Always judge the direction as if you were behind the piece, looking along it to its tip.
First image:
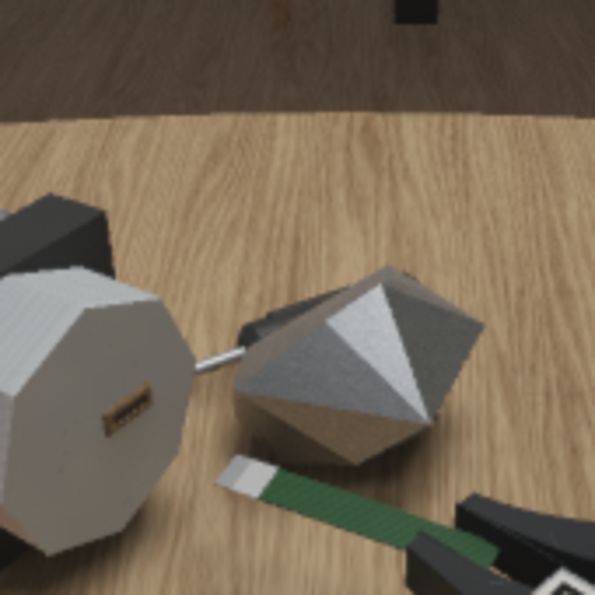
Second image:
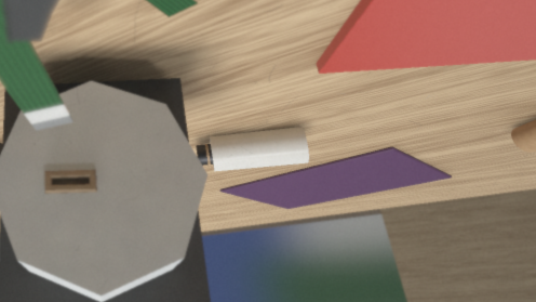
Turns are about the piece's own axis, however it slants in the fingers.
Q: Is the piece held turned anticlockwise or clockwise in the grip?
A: Anticlockwise

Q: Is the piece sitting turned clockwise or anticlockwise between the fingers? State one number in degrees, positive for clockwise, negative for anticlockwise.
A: -7
